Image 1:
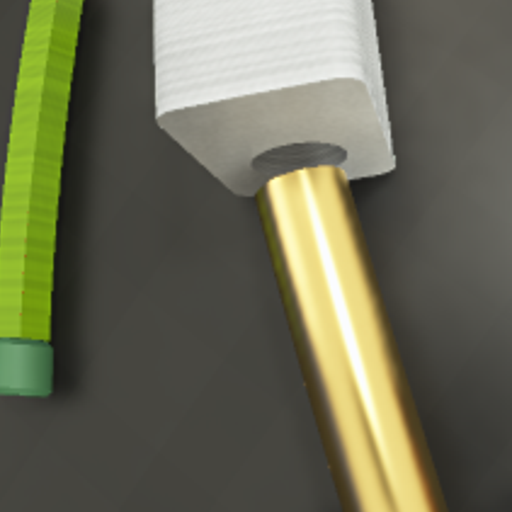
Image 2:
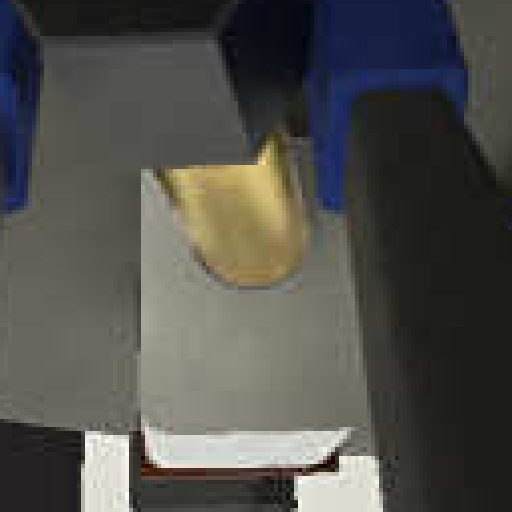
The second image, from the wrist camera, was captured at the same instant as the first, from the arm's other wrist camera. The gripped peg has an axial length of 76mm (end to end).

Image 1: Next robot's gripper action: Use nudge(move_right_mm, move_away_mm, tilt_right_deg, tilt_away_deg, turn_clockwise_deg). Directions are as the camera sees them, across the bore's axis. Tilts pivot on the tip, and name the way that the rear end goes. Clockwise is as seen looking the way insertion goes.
nudge(0.2, 1.0, -9, 1, 0)
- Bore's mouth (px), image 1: (299, 160)
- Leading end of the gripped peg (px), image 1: (300, 186)
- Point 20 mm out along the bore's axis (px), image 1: (316, 304)
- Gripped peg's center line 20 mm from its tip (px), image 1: (340, 329)
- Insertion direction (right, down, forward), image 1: [-0.15, -0.96, 0.22]
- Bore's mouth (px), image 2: (250, 234)
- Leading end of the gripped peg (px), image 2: (252, 233)
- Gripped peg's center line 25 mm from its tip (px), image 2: (225, 166)
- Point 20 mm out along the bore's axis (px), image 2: (259, 183)
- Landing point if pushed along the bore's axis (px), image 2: (250, 243)
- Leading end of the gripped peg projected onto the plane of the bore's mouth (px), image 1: (297, 157)
